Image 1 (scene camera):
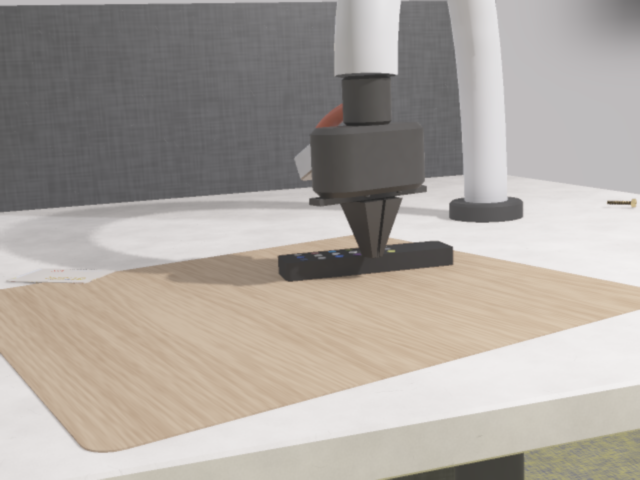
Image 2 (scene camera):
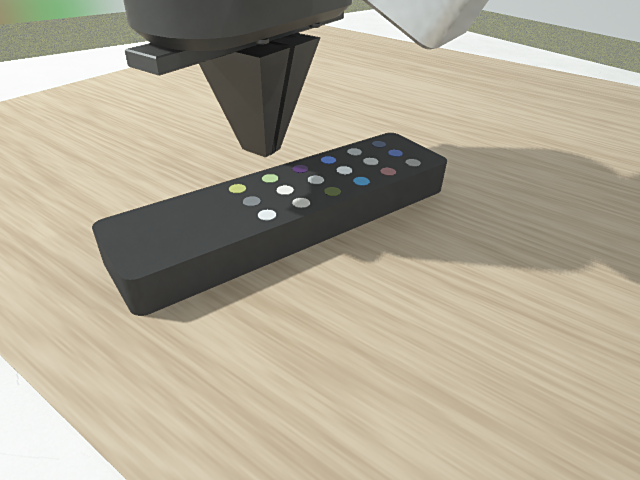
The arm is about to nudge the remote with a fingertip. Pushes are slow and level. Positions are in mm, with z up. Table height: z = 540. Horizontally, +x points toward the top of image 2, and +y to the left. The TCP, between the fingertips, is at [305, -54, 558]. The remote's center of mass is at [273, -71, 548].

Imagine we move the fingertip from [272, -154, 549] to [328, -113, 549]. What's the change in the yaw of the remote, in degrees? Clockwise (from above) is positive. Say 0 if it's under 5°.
-27
